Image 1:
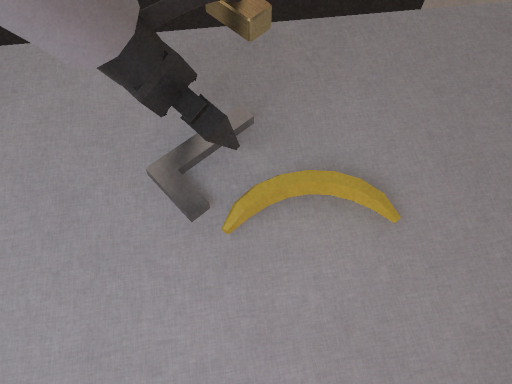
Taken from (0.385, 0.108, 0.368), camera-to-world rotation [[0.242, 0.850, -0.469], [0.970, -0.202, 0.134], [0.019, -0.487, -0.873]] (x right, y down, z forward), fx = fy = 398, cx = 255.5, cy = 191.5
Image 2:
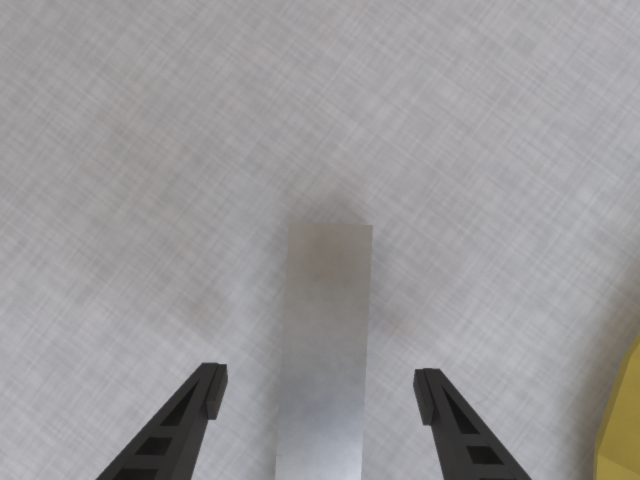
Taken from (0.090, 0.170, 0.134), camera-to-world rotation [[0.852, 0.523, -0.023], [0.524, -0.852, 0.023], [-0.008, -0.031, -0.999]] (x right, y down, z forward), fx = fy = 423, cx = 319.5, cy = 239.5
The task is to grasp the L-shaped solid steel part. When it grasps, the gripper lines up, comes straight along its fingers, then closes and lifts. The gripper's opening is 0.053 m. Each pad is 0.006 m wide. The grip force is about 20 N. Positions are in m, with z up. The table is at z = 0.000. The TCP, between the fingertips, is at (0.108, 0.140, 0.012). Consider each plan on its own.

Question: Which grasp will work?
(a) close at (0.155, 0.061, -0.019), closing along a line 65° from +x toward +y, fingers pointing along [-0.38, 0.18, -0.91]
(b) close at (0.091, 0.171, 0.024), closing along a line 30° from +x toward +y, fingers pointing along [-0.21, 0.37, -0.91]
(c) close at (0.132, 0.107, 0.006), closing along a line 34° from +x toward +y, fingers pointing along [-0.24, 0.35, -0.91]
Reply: (c)

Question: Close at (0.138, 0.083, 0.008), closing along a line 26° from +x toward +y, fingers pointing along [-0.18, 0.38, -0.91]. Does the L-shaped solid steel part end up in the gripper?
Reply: No.

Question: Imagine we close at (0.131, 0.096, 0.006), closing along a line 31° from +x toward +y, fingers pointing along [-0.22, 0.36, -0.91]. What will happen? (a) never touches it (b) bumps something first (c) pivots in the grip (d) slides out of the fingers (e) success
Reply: e

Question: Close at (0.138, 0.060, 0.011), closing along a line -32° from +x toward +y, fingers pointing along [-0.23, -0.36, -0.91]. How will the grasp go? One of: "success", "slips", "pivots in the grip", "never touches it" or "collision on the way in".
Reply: slips

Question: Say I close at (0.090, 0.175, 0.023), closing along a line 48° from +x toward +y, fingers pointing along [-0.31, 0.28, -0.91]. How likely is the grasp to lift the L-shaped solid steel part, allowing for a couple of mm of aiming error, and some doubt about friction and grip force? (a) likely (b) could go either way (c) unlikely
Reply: c

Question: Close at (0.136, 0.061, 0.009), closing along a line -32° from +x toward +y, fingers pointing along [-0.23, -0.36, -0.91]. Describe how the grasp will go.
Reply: It slips out as the fingers close.
